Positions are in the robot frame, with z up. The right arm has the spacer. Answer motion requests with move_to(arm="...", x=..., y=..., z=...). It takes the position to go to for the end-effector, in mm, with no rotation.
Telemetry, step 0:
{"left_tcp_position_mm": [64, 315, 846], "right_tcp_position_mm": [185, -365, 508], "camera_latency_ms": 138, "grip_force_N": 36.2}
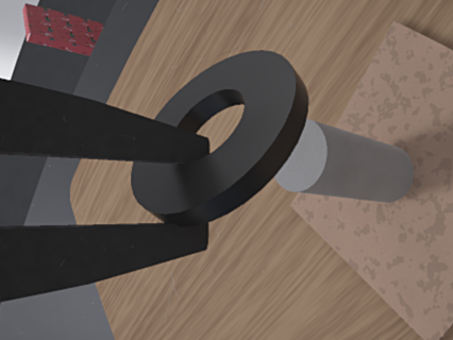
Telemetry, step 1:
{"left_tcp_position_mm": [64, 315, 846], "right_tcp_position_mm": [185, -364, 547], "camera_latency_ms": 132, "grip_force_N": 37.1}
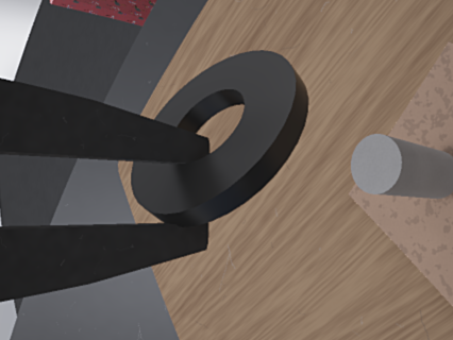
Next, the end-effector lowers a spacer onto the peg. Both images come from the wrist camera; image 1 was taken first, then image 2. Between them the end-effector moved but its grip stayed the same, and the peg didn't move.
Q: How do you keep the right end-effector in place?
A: move_to(arm="right", x=185, y=-364, z=547)
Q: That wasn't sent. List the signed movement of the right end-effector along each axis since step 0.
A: [0, 1, 39]
